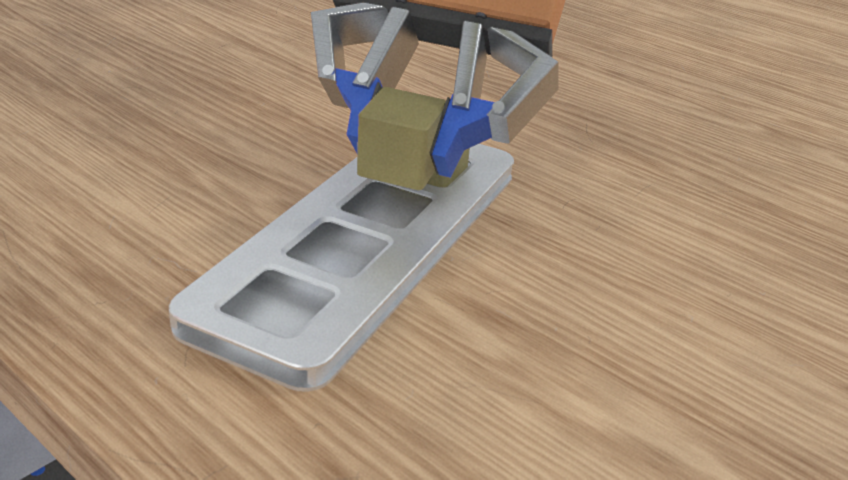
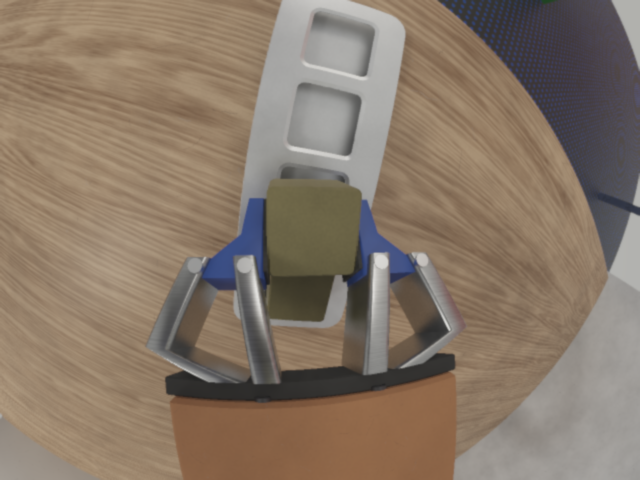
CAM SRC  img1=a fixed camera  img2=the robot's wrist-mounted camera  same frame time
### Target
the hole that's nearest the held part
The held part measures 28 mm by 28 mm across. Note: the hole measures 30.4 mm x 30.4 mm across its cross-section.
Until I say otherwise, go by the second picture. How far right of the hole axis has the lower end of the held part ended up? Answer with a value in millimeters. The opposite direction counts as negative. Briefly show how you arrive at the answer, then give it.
Leading end at [304, 214], hole at [309, 203]
Gap along the axis ≈ 16.7 mm
Pushed straight in, it lands at [300, 204]
Its miss has a component of 9.4 px left
Scale that way ≈ 2.15 px/mm
Offset = 9.4 / 2.15 = 4.4 mm
Answer: -4.4
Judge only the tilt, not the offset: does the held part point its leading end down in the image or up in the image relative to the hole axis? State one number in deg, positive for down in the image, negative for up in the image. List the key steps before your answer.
Leading end at [304, 214]
20 mm back along its center line: [311, 227]
If it were straight, that would be at [312, 230]
The difference has a component of 2.4 px up in the image
At about 2.93 px/mm, that's 2.4 / 2.93 = 0.8 mm
Its back end leans asin(0.8 / 20) = 2° that way, so its leading end points down in the image
Answer: 2
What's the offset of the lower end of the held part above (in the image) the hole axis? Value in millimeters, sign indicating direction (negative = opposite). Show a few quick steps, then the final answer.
Leading end at [304, 214], hole at [309, 203]
Gap along the axis ≈ 16.7 mm
Pushed straight in, it lands at [300, 204]
Its miss has a component of 1.2 px down in the image
Scale that way ≈ 2.11 px/mm
Offset = 1.2 / 2.11 = 0.6 mm
Answer: -0.6
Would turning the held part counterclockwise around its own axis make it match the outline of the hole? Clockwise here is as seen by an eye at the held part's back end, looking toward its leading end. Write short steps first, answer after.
Across its leading end, its midline runs from [271, 214] to [337, 214]
Matched to the hole, that would run from [271, 209] to [336, 218]
So it's rolled about 8° counterclockwise
Answer: No
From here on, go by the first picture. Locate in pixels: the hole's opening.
[387, 201]
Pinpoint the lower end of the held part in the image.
[400, 167]
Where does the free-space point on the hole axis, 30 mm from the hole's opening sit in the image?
[391, 136]
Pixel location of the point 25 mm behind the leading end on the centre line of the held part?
[403, 112]
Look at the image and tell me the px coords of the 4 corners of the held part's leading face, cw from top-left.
[381, 146], [441, 159], [420, 191], [357, 175]
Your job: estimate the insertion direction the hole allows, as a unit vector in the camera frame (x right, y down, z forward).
[-0.07, 0.84, 0.54]
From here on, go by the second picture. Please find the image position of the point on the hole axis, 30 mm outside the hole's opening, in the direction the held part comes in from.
[321, 221]
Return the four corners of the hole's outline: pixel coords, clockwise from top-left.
[282, 165], [347, 176], [334, 237], [272, 229]
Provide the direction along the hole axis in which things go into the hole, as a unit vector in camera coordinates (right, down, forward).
[-0.17, -0.36, 0.92]
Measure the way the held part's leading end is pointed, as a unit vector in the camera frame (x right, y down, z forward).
[-0.15, -0.32, 0.94]
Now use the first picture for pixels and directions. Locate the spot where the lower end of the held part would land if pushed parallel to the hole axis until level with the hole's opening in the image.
[397, 203]
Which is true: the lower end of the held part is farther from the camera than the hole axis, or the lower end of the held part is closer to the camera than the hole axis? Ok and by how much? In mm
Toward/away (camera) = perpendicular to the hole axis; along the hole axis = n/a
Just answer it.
Closer, 0.7 mm
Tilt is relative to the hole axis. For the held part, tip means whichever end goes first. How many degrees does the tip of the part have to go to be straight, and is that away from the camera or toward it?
2°, toward the camera
